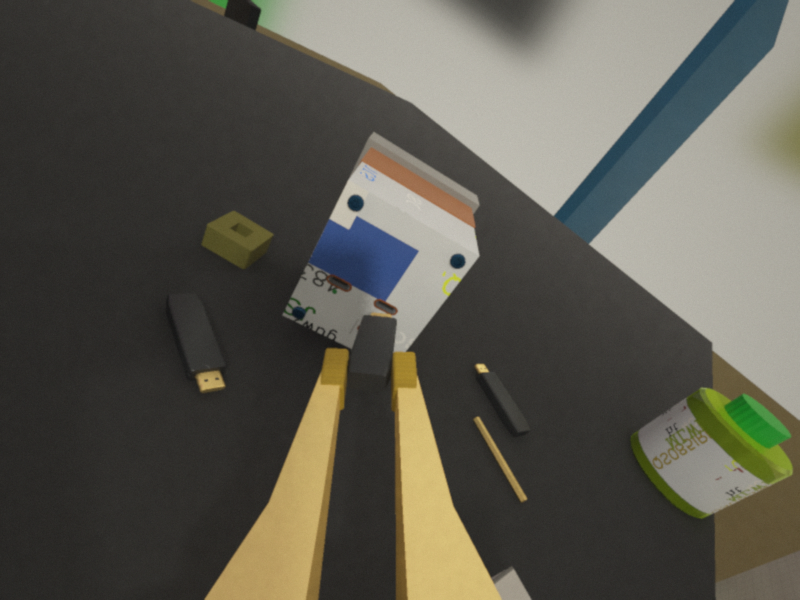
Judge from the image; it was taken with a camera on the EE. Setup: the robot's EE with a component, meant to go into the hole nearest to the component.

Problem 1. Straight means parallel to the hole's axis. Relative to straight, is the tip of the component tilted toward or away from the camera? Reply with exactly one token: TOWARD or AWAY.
AWAY
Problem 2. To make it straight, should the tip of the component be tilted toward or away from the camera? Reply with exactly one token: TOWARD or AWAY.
TOWARD
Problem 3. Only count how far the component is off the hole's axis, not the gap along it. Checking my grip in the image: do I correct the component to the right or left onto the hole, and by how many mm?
Right, 1.0 mm
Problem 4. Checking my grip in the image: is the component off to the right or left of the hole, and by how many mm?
Left, 1.0 mm
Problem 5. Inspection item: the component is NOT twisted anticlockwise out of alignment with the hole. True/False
False
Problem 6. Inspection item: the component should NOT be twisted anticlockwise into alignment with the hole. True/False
True
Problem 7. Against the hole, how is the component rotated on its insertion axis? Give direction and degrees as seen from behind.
Anticlockwise 24.7°
